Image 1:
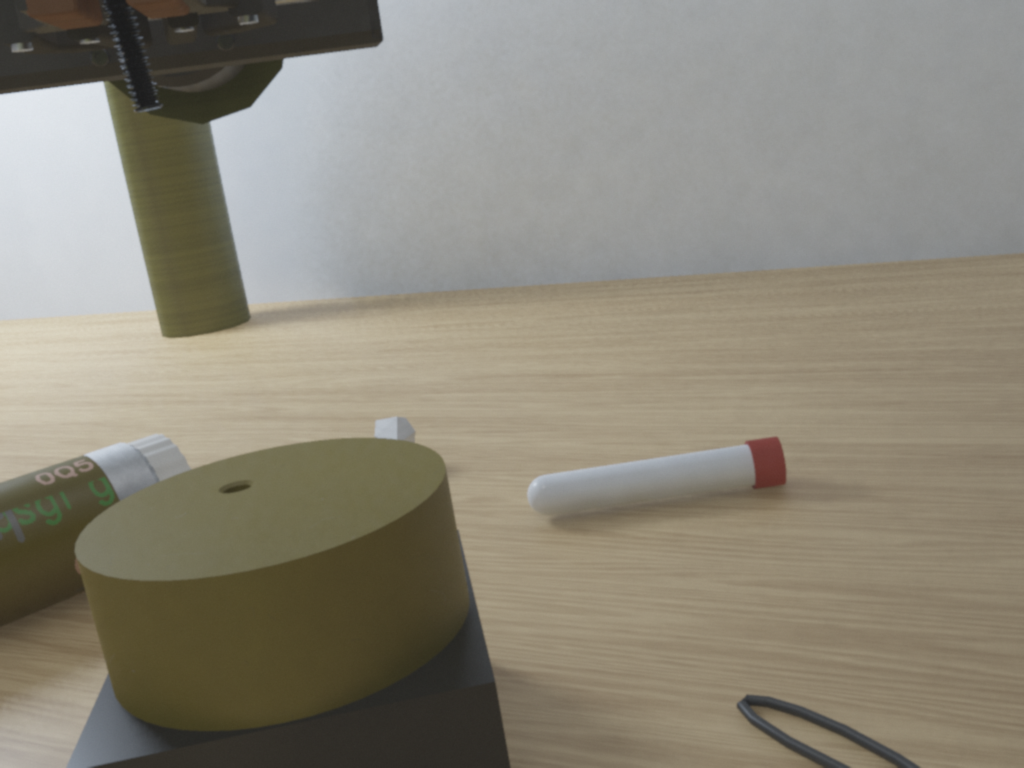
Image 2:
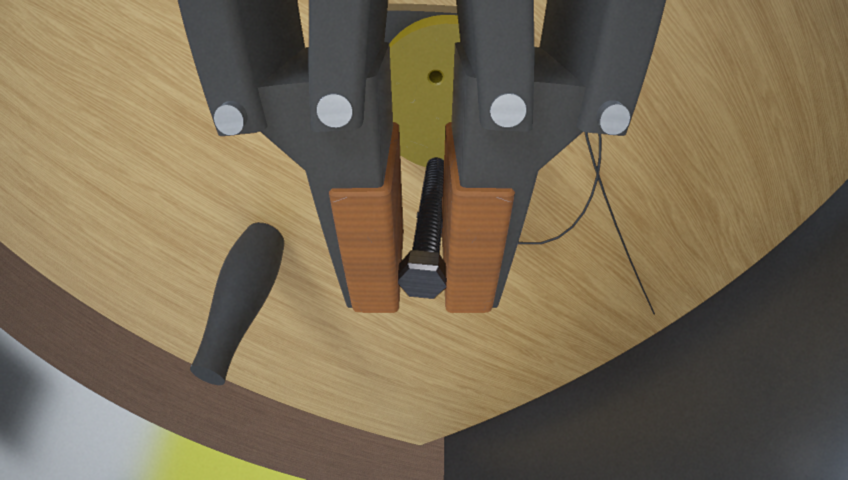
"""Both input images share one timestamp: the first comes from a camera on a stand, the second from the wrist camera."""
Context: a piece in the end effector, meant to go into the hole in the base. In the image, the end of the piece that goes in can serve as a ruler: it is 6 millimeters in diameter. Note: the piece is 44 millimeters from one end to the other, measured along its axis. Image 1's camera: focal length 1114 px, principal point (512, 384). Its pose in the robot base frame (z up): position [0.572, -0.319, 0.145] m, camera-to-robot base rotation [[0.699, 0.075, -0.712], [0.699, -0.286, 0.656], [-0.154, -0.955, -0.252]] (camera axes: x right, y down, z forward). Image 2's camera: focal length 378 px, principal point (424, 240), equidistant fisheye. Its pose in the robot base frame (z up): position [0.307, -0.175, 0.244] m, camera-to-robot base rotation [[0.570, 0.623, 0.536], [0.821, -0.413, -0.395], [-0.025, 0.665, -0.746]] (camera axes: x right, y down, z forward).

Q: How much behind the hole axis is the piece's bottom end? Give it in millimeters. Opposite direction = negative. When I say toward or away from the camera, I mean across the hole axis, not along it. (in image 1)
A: 0
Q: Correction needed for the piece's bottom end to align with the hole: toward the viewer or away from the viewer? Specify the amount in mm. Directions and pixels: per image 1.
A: 0 mm
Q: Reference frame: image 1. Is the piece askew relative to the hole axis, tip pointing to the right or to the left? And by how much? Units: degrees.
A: right, 4°
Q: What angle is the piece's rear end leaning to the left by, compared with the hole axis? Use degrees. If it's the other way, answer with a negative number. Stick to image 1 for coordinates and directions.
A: +4
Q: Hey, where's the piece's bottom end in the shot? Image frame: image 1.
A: (148, 109)
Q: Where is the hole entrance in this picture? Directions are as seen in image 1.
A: (236, 486)
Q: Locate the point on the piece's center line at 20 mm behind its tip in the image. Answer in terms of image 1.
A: (118, 10)
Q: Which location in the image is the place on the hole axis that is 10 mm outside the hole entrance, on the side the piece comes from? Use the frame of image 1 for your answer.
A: (226, 444)
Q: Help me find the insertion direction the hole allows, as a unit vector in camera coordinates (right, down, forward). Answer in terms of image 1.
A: [0.15, 0.96, 0.25]
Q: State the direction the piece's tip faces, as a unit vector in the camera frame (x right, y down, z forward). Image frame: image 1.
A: [0.22, 0.94, 0.26]
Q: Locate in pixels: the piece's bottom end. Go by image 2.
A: (436, 165)
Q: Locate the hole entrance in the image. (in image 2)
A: (435, 77)
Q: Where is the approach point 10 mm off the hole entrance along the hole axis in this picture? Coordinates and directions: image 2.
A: (435, 83)
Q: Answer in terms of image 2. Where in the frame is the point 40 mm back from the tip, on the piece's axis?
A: (423, 268)
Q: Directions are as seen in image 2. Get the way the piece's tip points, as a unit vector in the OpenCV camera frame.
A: [0.09, -0.66, 0.75]
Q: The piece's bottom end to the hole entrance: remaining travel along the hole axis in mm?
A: 84 mm
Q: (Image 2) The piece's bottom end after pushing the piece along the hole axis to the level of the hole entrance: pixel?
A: (435, 77)
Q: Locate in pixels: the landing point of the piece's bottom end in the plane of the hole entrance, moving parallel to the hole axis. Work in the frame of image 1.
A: (236, 486)
